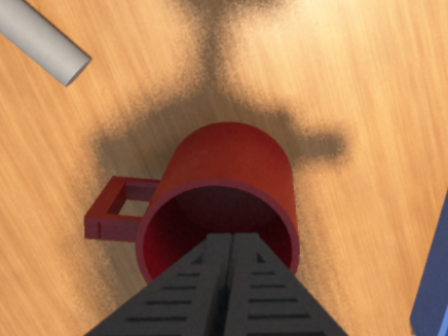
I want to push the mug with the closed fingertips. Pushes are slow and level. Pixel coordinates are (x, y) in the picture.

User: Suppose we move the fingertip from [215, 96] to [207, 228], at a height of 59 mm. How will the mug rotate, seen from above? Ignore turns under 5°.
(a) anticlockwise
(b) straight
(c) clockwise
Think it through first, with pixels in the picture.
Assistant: In the picture, it goes mostly down.
The center of mass is at [214, 206]. Projected to the push's height, it's at [210, 226].
The push's line passes through the center of mass.
Pushing down, through the center of mass, slides it with almost no turn.
Answer: b
